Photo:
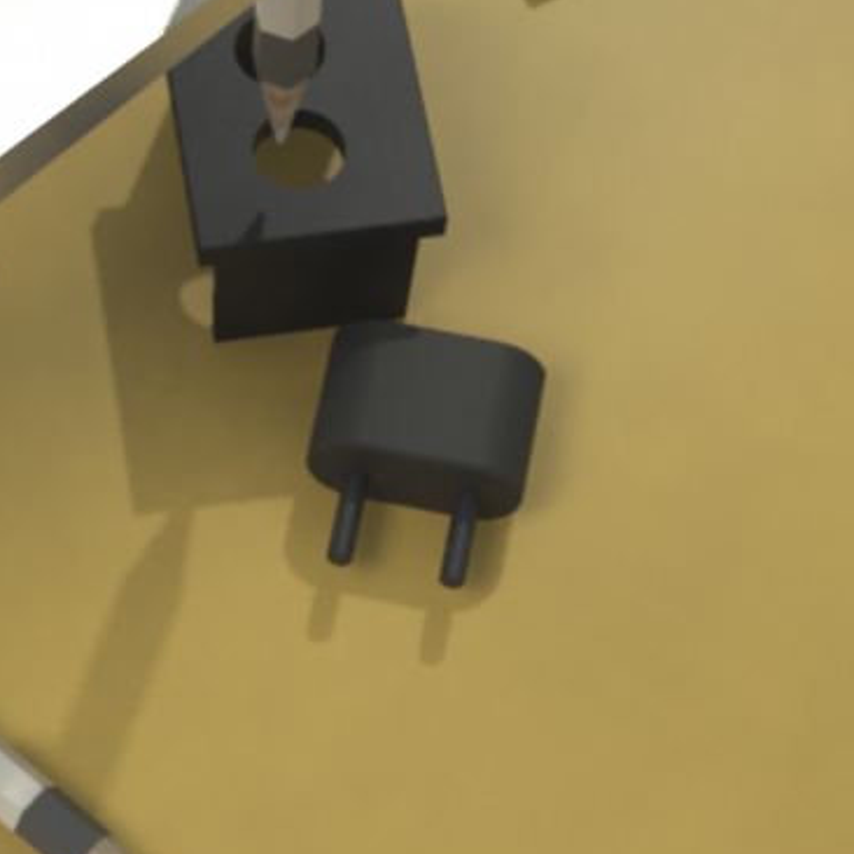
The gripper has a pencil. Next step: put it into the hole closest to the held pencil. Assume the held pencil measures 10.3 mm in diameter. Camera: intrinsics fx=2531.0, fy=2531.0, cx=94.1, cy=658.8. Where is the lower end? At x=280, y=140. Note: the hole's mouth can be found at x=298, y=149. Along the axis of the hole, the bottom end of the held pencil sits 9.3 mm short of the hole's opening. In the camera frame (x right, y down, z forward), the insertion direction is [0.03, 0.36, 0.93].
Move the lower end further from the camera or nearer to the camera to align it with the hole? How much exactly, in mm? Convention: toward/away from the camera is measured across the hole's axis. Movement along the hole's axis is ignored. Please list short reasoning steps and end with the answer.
Lower end at x=280, y=140, hole at x=298, y=149
Gap along the axis ≈ 9.3 mm
Pushed straight in, it lands at x=277, y=171
Its miss has a component of 23.7 px nearer to the camera
Scale that way ≈ 5.18 px/mm
Offset = 23.7 / 5.18 = 4.6 mm
Answer: 4.6 mm further
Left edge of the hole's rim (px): x=252, y=146
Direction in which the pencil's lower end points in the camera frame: [0.04, 0.38, 0.92]
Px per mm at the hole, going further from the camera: 5.2
